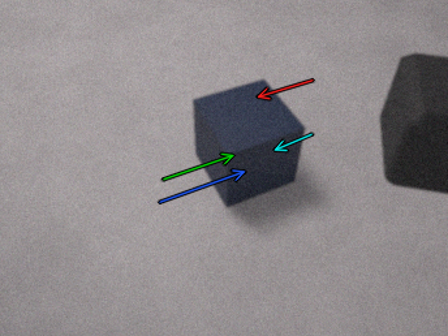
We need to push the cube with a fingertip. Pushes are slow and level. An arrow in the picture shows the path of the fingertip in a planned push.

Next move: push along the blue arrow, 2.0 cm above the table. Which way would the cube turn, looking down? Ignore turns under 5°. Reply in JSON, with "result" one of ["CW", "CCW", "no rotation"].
{"result": "CCW"}
